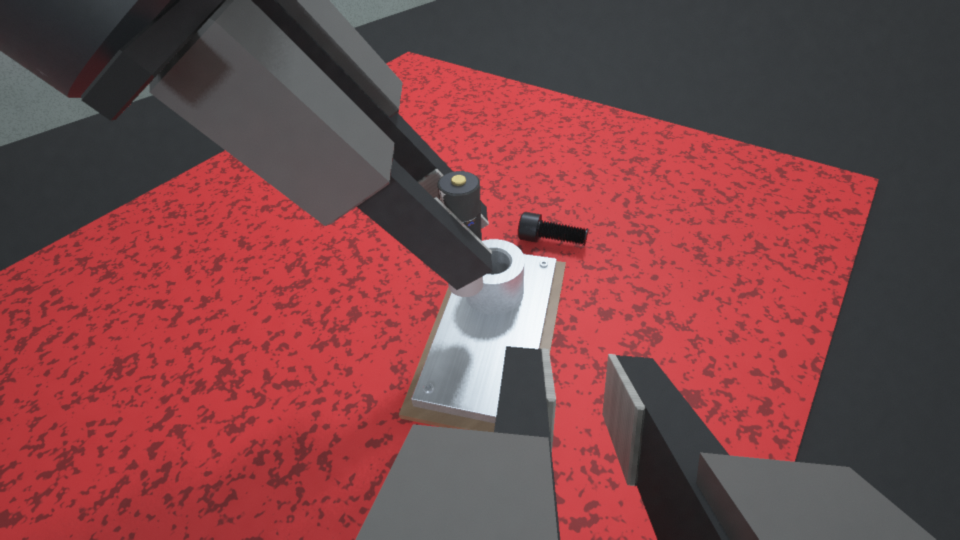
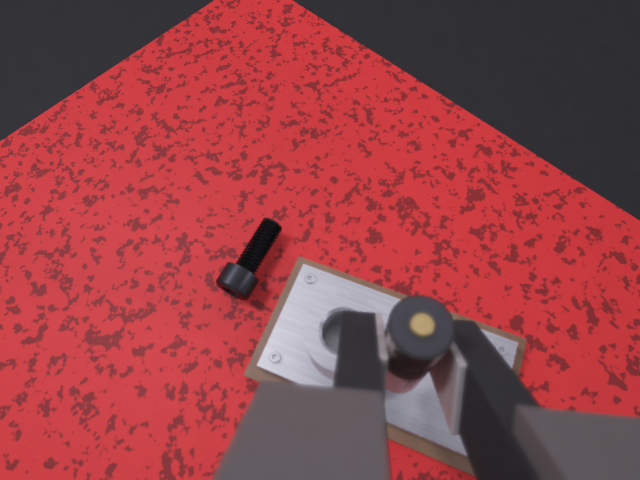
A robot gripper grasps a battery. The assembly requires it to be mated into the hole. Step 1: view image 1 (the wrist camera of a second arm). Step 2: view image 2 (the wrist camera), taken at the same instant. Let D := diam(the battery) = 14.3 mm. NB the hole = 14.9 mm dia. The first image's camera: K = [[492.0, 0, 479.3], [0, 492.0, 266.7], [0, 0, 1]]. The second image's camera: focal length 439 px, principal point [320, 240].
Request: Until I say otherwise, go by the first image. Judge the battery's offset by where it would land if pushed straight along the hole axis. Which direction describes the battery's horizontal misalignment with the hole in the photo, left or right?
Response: Left

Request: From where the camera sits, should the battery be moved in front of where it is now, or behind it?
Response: behind

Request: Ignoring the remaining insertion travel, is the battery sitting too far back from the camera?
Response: No.
